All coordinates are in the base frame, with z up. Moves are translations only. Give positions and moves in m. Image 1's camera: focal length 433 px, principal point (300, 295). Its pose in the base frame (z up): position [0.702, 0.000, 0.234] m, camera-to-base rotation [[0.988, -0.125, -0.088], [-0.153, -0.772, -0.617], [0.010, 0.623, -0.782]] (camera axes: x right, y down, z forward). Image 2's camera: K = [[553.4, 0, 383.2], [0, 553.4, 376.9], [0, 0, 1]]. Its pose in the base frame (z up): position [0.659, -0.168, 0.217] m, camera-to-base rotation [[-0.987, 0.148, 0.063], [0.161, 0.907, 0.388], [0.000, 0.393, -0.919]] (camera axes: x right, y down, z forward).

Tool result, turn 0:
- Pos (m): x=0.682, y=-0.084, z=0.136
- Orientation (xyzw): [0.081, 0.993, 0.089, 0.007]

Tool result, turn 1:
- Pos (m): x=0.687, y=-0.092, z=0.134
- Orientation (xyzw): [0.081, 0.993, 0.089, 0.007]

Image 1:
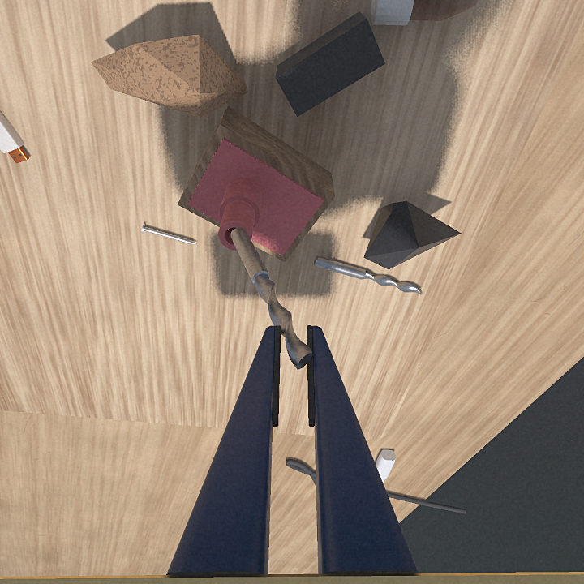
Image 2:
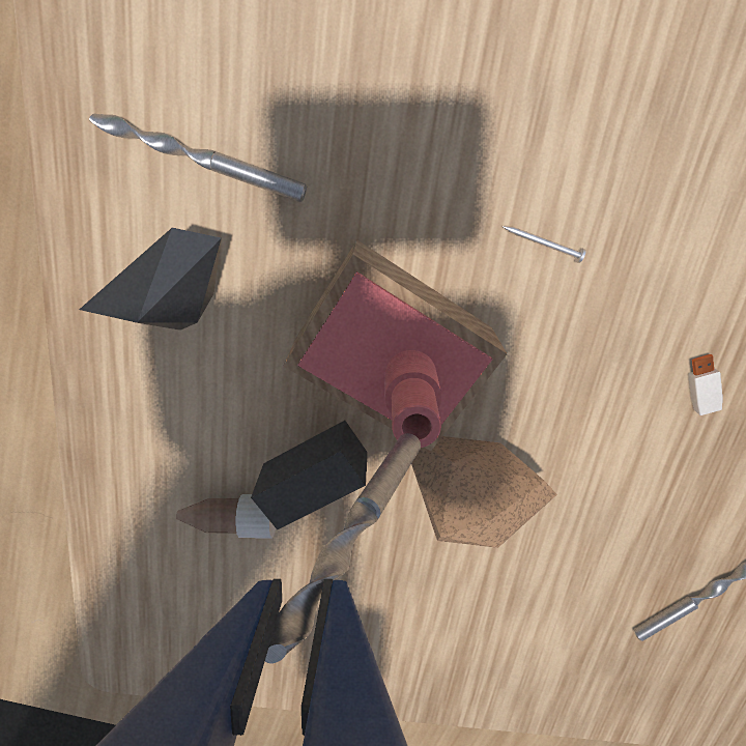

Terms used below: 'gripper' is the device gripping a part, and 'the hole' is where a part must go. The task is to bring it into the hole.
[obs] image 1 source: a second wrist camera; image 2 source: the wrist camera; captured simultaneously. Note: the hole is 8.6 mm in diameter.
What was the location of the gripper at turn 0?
x=0.682, y=-0.084, z=0.136
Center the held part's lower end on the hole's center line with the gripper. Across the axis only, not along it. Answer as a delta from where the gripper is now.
x=-0.003, y=-0.003, z=0.000
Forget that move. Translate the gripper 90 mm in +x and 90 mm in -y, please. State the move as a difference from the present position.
x=0.090, y=-0.090, z=0.000
